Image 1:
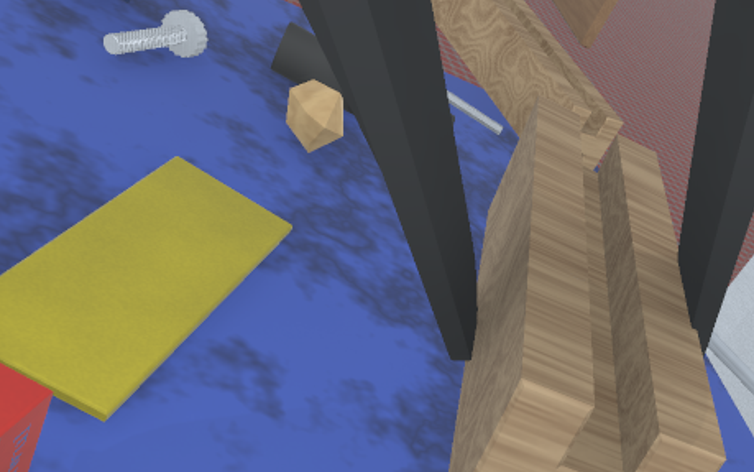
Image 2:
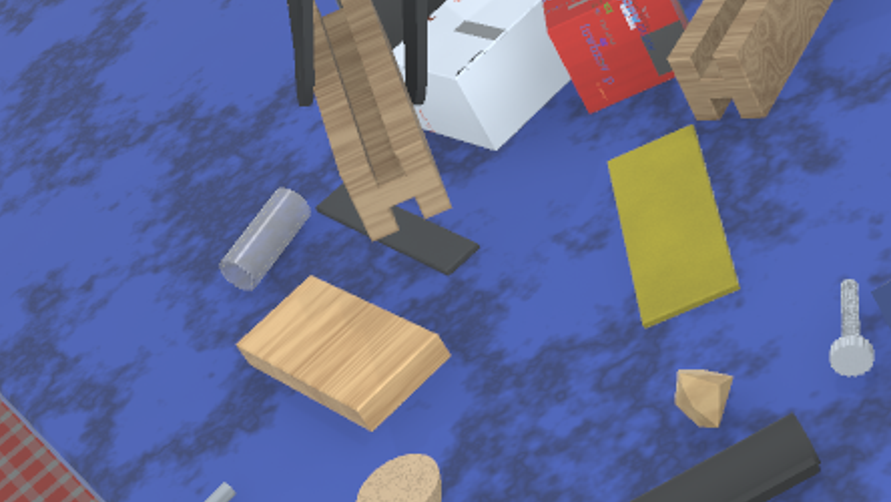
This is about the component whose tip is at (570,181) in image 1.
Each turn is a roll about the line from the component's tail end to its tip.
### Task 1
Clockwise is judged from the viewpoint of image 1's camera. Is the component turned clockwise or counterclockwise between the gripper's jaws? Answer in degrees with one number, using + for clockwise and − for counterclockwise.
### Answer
26
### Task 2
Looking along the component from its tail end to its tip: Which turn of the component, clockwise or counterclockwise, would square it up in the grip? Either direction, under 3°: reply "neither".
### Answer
counterclockwise
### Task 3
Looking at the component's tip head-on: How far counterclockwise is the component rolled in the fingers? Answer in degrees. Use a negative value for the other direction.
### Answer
26
